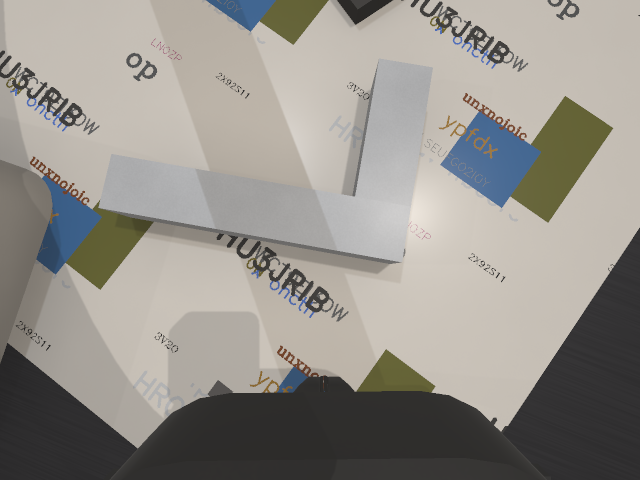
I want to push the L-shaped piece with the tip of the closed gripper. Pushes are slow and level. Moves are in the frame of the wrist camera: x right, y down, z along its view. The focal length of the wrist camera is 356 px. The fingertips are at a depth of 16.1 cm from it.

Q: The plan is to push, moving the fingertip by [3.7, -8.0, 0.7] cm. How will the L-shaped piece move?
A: It slides, and turns counterclockwise by about 20° (seen from above).

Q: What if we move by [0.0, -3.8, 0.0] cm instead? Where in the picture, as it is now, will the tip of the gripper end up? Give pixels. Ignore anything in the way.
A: [323, 295]
